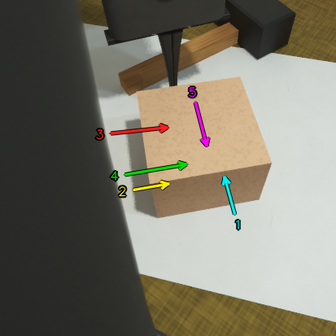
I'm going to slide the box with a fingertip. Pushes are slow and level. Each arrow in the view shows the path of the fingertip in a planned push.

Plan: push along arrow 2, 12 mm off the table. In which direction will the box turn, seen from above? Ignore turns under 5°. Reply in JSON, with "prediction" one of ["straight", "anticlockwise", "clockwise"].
{"prediction": "anticlockwise"}

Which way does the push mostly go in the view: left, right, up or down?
right
